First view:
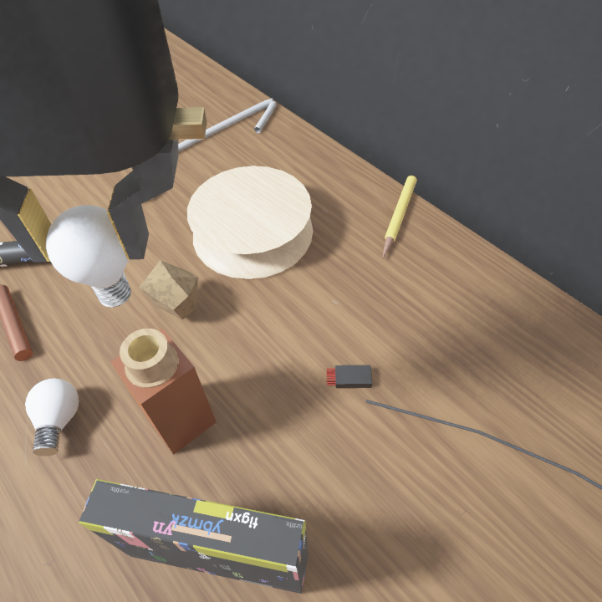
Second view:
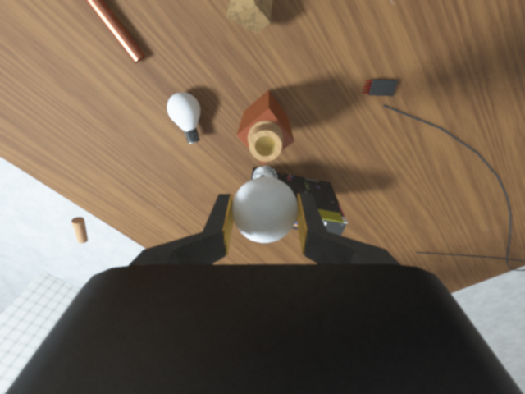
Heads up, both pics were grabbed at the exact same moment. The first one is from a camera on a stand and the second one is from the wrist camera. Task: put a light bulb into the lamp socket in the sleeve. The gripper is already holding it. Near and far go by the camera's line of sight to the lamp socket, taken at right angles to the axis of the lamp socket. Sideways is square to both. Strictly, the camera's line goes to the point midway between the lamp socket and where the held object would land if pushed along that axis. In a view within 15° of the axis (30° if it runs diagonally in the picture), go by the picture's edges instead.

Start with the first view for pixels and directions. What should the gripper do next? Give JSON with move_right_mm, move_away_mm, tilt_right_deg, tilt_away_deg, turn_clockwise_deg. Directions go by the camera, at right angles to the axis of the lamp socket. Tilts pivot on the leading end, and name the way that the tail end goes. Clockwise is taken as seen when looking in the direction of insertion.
{"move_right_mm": 0.0, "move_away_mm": 0.0, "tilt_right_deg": 0, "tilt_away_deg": 0, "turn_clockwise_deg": 0}
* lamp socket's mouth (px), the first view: [143, 348]
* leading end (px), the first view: [115, 294]
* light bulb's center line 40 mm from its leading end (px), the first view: [81, 229]
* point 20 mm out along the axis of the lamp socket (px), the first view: [131, 326]
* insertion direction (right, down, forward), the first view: [0.03, 0.59, 0.81]
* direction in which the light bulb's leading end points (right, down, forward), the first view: [0.02, 0.59, 0.81]
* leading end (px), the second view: [265, 176]
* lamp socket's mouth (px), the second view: [265, 146]
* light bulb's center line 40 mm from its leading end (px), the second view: [265, 221]
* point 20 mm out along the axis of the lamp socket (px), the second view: [265, 158]
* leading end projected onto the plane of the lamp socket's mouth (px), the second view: [265, 146]
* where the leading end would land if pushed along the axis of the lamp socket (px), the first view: [143, 348]

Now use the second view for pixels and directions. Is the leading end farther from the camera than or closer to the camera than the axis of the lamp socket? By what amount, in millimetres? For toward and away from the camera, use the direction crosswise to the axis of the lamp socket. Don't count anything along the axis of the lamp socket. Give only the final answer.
0 mm

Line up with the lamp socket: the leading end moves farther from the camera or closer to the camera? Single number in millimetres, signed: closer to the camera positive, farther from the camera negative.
0
